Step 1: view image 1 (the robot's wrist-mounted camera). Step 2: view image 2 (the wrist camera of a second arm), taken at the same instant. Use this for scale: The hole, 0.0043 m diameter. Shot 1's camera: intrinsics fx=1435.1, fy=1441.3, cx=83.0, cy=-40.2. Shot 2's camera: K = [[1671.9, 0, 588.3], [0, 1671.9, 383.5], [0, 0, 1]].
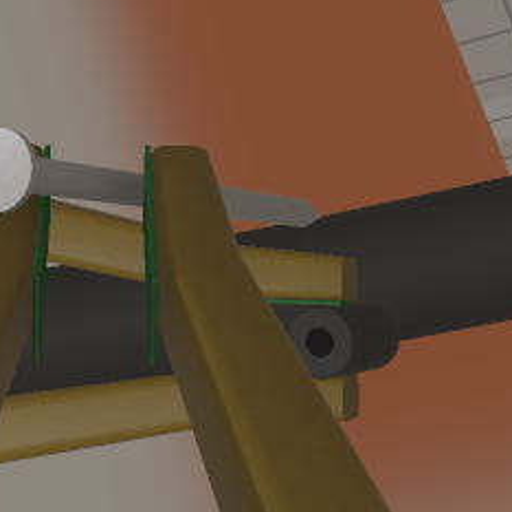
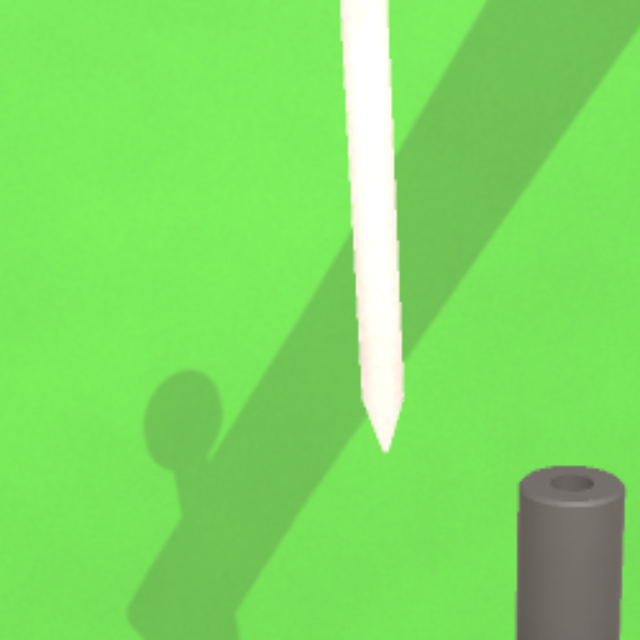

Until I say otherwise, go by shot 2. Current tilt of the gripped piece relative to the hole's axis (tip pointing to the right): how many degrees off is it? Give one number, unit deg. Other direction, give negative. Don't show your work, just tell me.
+1
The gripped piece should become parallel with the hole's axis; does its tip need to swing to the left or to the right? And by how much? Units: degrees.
left, 1°
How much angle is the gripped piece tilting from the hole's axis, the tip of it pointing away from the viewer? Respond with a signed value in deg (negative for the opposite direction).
+10
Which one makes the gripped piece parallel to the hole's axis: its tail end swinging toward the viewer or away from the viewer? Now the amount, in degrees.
away, 10°
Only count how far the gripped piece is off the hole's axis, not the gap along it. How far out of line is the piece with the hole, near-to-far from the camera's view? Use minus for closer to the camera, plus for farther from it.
+1.9 mm
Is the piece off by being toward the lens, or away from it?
Away from the lens, 1.9 mm.
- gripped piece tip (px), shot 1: (319, 215)
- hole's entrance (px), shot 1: (319, 342)
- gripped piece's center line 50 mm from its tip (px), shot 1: (141, 190)
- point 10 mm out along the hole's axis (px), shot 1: (300, 344)
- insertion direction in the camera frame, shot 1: [0.42, 0.20, 0.89]
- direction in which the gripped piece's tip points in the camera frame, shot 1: [0.56, 0.20, 0.80]
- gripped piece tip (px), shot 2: (385, 450)
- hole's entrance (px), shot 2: (572, 483)
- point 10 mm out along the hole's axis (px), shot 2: (574, 386)
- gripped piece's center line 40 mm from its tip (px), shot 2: (366, 52)
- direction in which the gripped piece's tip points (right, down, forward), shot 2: [-0.01, 0.88, 0.47]
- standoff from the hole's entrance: 2.6 mm
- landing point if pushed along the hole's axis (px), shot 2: (385, 475)
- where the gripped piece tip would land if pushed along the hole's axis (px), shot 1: (323, 216)
